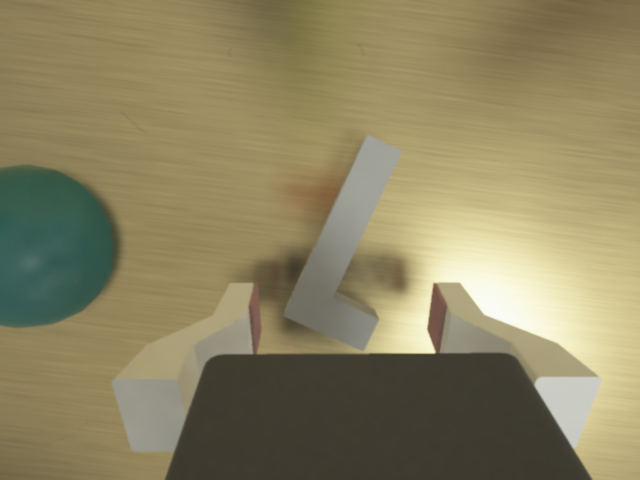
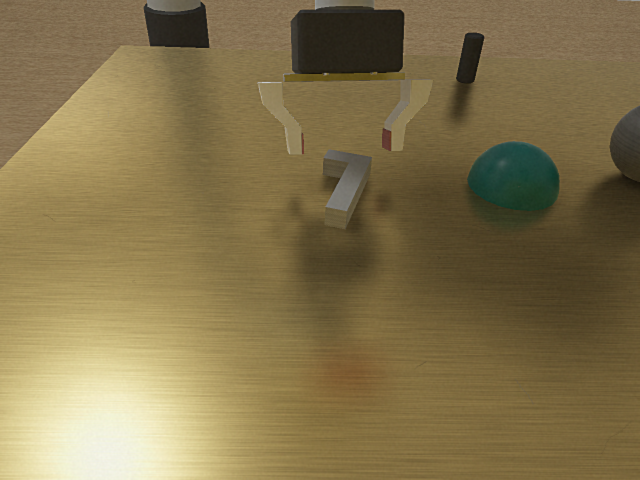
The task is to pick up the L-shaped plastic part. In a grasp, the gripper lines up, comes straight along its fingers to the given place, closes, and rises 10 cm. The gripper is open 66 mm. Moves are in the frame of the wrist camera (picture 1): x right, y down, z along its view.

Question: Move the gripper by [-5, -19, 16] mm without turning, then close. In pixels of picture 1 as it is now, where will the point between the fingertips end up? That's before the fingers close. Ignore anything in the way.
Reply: [330, 255]

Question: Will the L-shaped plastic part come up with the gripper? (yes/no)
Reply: yes
